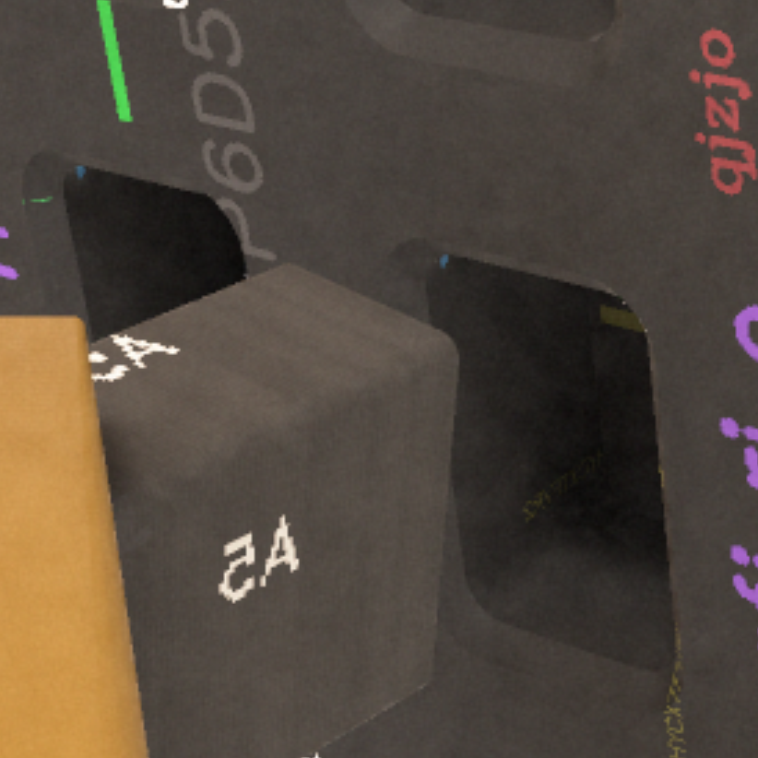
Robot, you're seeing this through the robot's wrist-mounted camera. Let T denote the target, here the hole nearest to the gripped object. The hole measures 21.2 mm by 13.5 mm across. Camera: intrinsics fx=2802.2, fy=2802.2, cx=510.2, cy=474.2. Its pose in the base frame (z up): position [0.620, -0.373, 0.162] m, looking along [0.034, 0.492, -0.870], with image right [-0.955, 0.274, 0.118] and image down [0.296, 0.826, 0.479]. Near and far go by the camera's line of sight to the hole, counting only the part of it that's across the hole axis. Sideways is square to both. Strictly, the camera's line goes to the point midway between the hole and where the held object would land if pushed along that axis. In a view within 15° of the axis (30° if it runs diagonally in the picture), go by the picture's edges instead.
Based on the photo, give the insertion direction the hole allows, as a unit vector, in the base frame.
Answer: [-0.70, 0.12, -0.71]
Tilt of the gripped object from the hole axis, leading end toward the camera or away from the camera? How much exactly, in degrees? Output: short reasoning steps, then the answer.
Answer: If it were straight, the gripped object would be seen about 52° from end-on
It's seen about 48° from end-on
Its back end leans 52 - 48 = 4° toward the camera, so its leading end points away from the camera
Answer: away, 4 deg
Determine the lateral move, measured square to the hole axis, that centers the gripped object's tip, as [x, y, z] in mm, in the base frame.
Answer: [-0.8, 4.8, 1.6]
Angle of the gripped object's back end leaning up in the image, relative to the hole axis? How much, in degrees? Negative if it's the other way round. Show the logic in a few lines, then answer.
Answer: Leading end at (357,476)
10 mm back along its center line: (205,553)
If it were straight, that would be at (209,578)
The difference has a component of 22.4 px up in the image
At about 22.79 px/mm, that's 22.4 / 22.79 = 1.0 mm
Its back end leans asin(1.0 / 10) = 6° that way, so its leading end points down in the image
Answer: 6
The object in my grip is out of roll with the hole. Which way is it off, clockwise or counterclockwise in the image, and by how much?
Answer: Clockwise, by 9°.
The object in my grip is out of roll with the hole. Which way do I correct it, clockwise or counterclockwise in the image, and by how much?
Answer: Counterclockwise, by 9°.
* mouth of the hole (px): (532,480)
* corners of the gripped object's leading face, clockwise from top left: (280,255), (464,338), (433,692), (262,600)
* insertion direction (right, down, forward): [0.61, -0.45, 0.65]
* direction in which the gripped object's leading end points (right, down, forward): [0.63, -0.34, 0.70]
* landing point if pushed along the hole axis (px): (486,388)
